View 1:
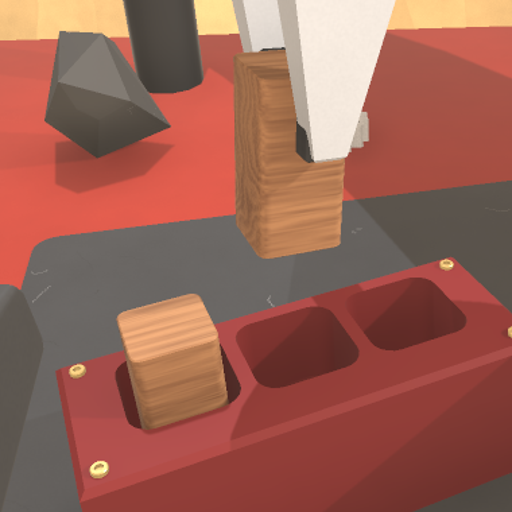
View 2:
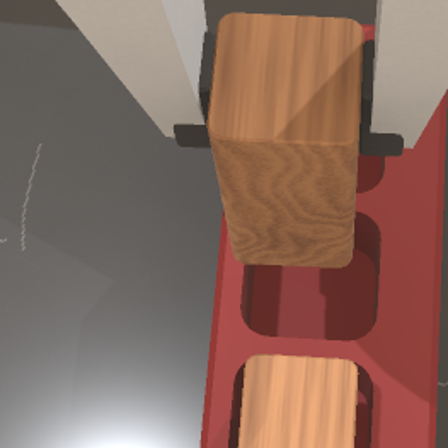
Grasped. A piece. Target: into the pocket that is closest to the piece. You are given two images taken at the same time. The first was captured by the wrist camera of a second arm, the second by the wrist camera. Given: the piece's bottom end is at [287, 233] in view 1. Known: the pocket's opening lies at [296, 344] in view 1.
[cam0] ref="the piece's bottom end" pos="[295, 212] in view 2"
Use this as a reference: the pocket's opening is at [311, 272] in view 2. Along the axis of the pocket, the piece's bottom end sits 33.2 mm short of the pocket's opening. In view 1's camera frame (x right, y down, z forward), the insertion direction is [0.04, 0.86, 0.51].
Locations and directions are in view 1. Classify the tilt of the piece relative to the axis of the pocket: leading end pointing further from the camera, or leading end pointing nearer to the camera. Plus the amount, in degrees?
Nearer, 2 deg

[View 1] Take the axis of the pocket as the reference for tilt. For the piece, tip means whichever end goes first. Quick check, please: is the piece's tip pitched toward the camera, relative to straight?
Yes

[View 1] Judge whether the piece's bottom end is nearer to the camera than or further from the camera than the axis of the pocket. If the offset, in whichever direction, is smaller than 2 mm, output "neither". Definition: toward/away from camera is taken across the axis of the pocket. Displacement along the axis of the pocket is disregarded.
Further

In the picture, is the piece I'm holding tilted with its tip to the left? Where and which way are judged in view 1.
Yes

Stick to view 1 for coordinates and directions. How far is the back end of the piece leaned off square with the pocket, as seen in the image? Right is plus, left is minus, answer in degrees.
5°
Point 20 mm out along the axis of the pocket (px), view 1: [290, 283]
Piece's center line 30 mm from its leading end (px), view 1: [289, 119]
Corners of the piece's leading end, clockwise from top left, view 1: [233, 221], [310, 208], [343, 246], [260, 261]
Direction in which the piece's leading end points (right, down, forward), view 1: [-0.05, 0.88, 0.47]
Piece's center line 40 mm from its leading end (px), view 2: [287, 89]
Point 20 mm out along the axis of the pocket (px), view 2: [310, 241]
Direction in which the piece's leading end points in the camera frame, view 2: [-0.03, 0.38, 0.93]
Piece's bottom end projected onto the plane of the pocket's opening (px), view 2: [299, 267]
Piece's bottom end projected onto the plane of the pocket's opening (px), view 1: [296, 338]
